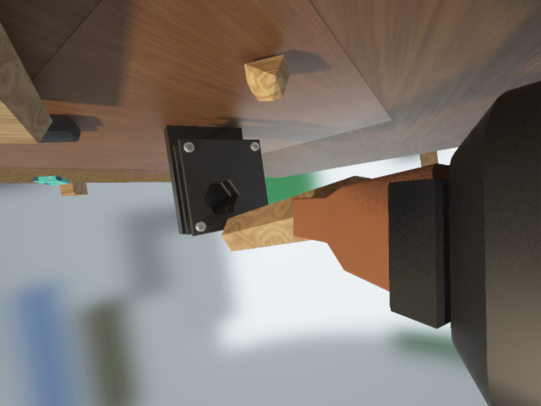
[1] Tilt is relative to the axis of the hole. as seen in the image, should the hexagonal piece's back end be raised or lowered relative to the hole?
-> it should be lowered.
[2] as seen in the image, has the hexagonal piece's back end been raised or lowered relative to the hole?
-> it's been raised.
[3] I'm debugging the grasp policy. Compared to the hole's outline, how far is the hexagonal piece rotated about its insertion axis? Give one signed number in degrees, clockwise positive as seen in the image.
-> 8°
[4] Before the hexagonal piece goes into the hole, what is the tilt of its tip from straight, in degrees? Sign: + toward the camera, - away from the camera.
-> +8°
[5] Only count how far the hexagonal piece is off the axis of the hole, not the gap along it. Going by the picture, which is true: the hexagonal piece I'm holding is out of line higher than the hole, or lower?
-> lower
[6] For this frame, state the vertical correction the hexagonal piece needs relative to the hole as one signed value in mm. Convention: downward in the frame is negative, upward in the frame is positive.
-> +26 mm
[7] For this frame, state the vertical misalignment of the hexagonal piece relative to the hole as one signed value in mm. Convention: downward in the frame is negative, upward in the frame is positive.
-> -26 mm
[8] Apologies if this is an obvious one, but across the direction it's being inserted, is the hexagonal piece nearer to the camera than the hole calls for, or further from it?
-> further
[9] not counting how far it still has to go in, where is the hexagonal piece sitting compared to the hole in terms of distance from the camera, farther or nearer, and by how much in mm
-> farther, 8 mm
